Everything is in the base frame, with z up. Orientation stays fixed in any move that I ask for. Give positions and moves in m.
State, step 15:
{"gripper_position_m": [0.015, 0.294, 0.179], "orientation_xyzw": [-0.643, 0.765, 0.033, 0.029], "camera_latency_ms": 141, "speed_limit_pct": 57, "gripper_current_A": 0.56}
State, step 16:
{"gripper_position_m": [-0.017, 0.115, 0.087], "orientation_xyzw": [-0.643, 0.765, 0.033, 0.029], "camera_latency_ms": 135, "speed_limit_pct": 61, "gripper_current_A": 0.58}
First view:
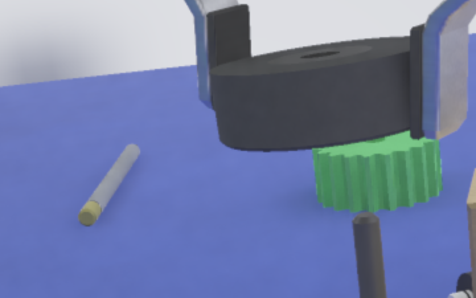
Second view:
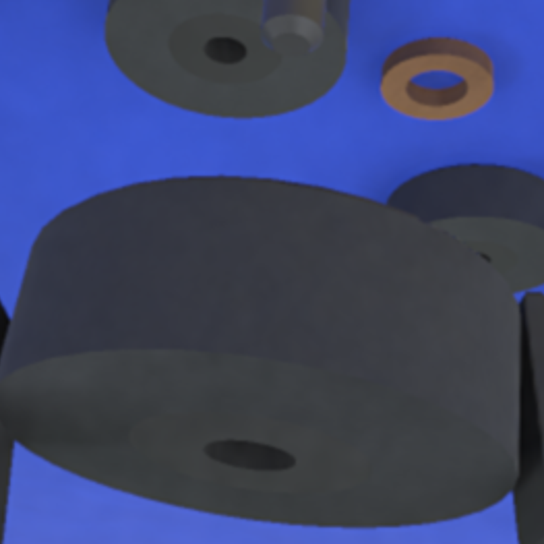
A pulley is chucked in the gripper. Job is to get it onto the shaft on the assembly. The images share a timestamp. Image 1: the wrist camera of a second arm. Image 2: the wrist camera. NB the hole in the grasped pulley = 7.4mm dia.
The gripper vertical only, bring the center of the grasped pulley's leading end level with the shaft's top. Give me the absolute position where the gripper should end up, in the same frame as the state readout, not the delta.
[-0.017, 0.115, 0.067]

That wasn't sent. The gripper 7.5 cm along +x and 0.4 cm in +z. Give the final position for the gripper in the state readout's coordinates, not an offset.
[0.058, 0.115, 0.091]

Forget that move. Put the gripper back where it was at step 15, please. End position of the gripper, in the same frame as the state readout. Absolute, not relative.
[0.015, 0.294, 0.179]
